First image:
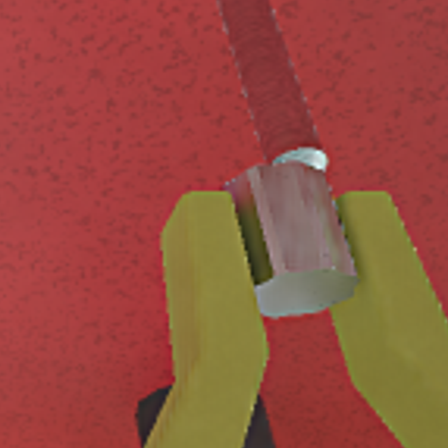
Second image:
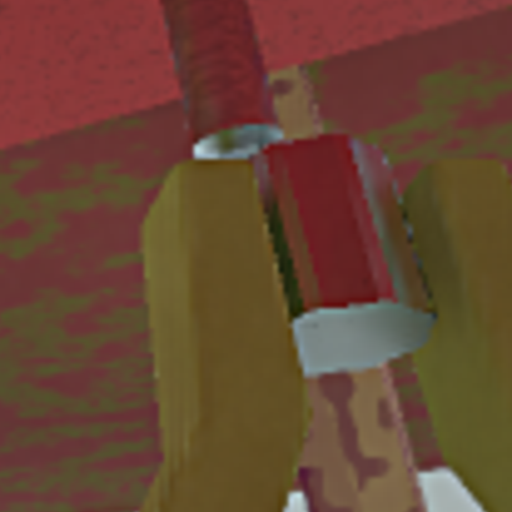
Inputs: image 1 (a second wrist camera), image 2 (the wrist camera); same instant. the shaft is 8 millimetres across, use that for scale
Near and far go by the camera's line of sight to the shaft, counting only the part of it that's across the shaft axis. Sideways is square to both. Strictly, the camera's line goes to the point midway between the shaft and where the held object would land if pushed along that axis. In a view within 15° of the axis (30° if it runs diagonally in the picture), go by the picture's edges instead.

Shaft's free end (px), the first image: [300, 175]
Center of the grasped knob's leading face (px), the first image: [269, 188]
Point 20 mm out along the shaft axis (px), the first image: [338, 292]
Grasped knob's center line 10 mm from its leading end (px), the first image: [286, 249]
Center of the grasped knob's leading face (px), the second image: [298, 175]
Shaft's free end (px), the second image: [241, 159]
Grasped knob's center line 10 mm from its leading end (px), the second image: [324, 271]
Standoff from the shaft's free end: 2.2 mm
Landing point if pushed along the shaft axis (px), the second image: [293, 154]
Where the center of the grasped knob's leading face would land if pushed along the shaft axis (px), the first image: [265, 176]
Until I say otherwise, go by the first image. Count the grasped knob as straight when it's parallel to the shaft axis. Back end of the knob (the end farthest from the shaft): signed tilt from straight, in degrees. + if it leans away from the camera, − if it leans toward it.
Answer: 7°
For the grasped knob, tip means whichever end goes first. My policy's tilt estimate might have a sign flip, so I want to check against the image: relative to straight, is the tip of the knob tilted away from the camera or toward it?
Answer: The tip is tilted toward the camera.
